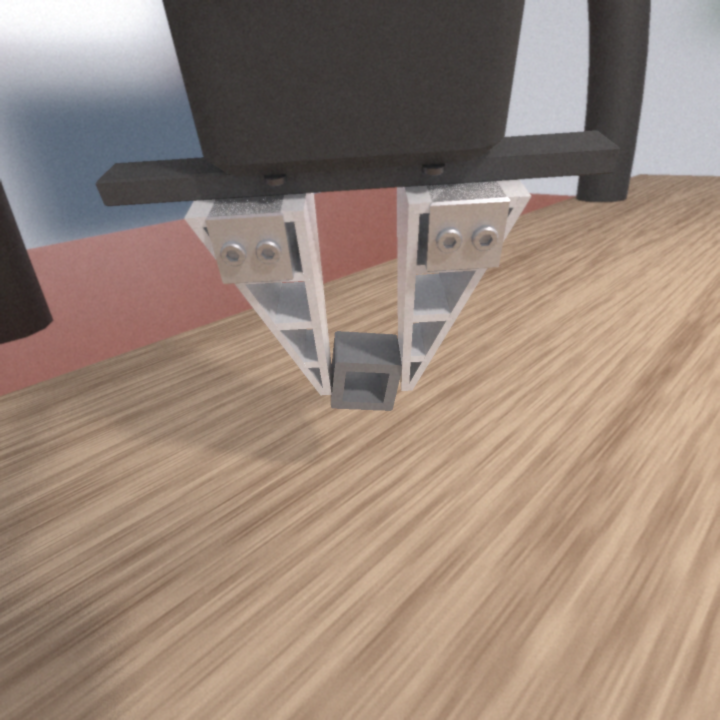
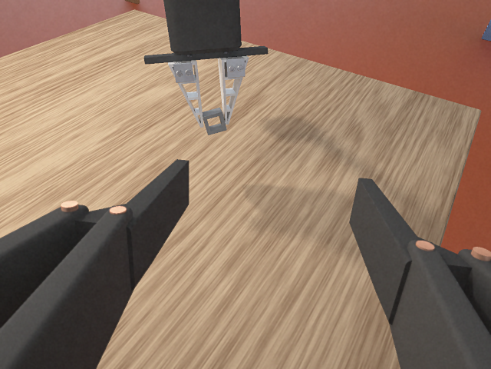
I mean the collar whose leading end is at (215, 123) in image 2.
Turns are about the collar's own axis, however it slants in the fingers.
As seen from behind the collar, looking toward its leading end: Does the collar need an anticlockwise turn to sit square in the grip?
yes

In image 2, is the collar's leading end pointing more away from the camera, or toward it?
toward
